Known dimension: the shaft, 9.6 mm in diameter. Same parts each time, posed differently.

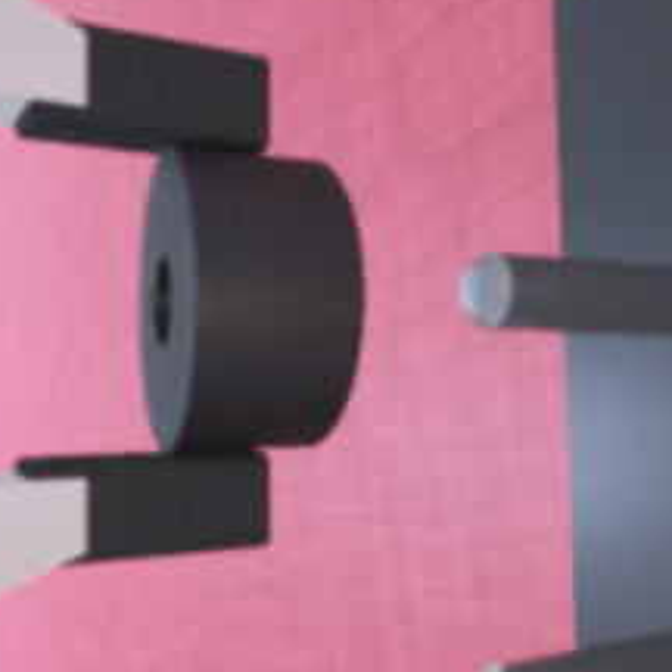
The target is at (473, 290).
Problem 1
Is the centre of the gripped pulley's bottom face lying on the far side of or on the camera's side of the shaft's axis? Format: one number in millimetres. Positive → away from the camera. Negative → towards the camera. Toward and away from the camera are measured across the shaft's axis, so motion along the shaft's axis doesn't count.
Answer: +5.2

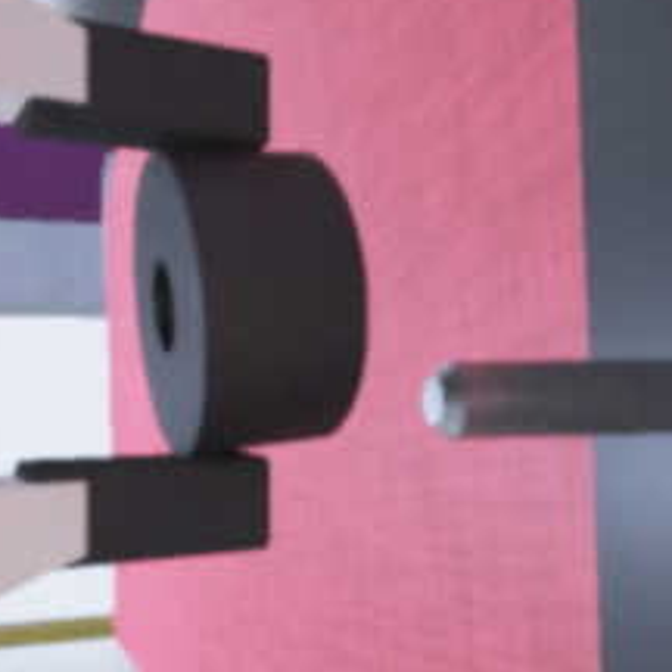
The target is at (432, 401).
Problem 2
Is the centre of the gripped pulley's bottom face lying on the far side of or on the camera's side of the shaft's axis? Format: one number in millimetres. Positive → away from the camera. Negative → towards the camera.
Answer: +2.9

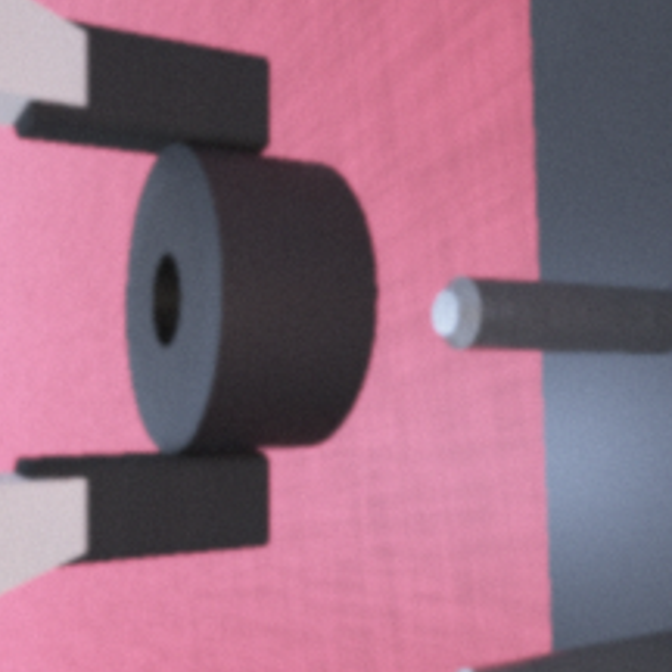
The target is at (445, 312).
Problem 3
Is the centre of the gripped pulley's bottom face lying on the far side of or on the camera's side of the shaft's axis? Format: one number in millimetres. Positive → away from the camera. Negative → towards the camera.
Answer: 0.0

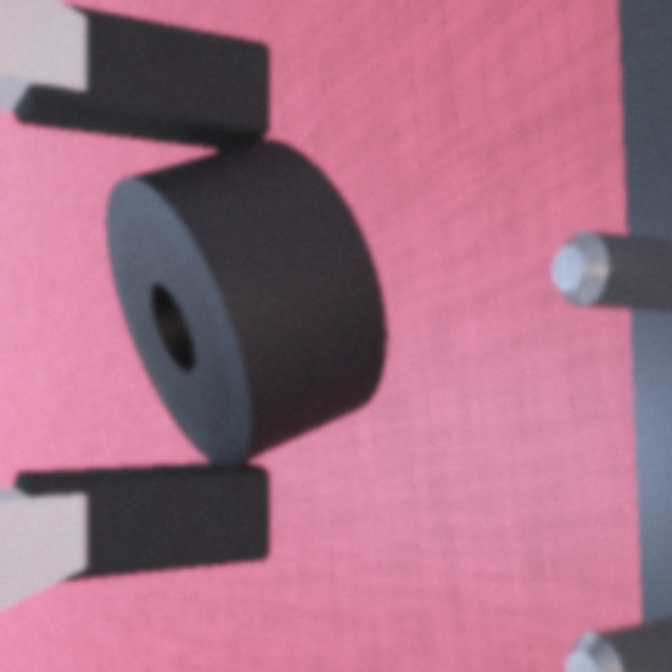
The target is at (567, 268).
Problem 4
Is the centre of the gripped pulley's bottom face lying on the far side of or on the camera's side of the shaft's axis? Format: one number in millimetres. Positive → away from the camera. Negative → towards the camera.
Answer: +9.2

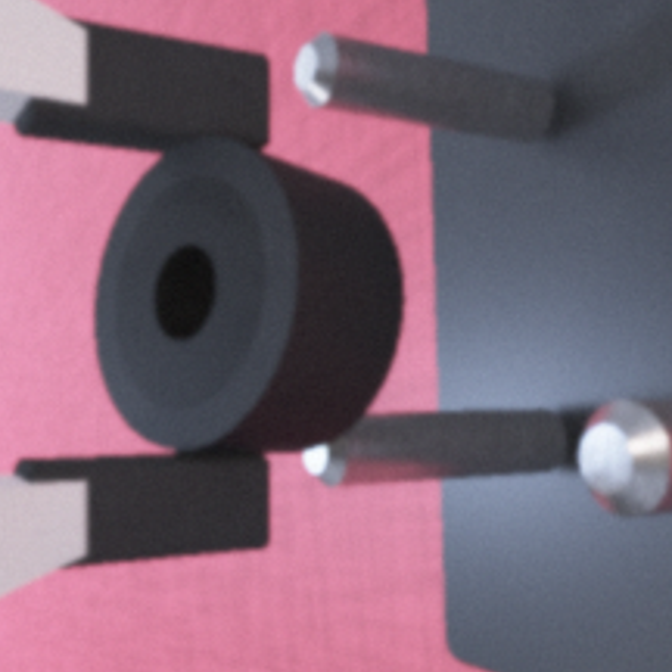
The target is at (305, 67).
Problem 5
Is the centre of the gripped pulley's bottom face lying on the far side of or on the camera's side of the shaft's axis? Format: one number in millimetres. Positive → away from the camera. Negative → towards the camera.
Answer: -16.2

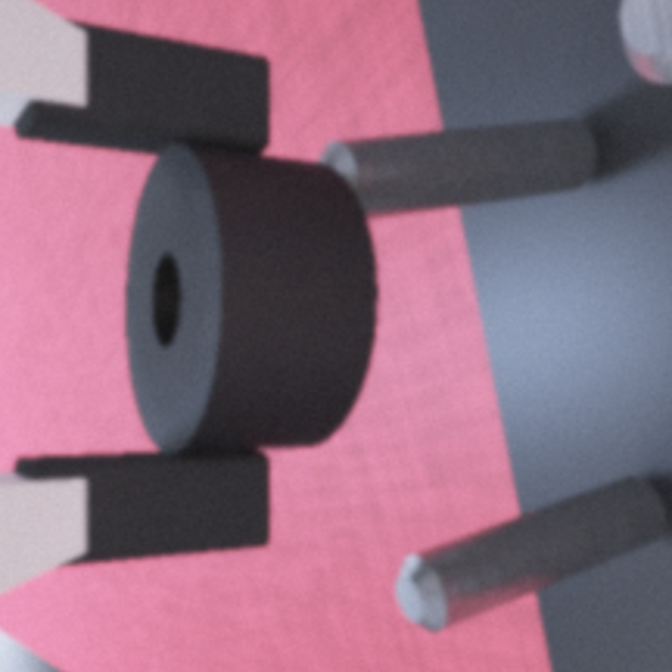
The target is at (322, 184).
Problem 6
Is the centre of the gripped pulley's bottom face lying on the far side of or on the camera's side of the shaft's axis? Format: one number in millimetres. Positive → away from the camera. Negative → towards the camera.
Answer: +0.7

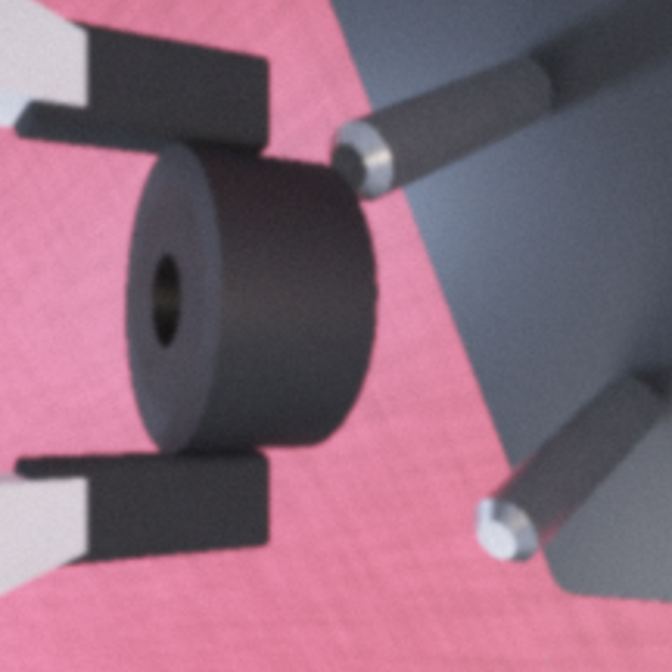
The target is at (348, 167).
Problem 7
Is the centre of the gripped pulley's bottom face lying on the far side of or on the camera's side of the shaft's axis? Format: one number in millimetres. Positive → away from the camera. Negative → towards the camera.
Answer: +6.8

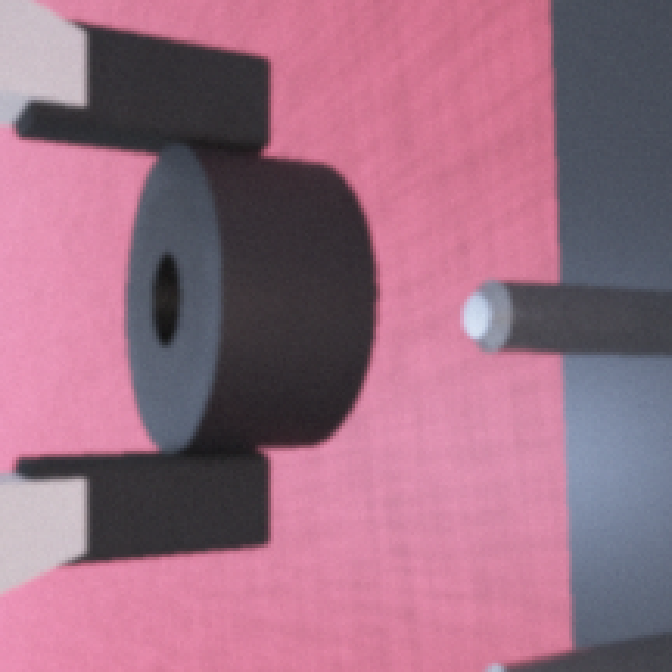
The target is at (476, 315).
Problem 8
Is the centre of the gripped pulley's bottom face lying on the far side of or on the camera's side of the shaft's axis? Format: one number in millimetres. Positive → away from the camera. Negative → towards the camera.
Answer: 0.0
